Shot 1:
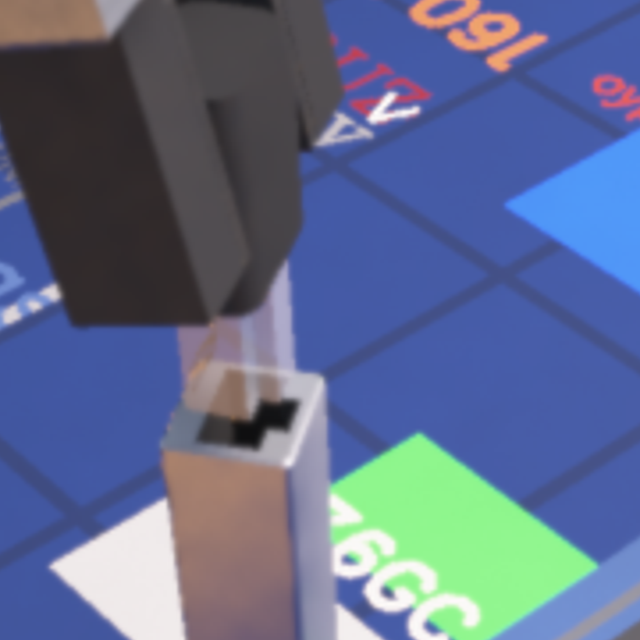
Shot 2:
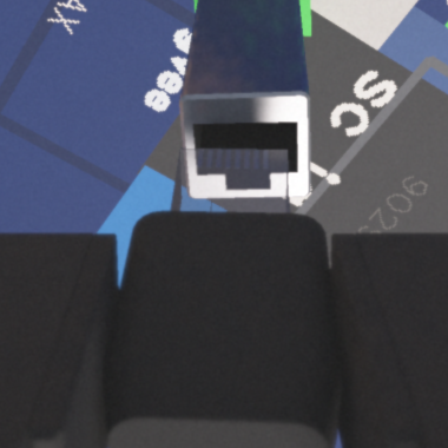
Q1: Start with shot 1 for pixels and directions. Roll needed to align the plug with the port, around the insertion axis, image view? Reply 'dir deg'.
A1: ccw 3
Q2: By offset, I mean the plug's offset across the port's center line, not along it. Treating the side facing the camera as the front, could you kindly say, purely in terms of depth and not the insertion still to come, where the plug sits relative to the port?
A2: In front of it
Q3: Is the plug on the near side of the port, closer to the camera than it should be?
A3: Yes
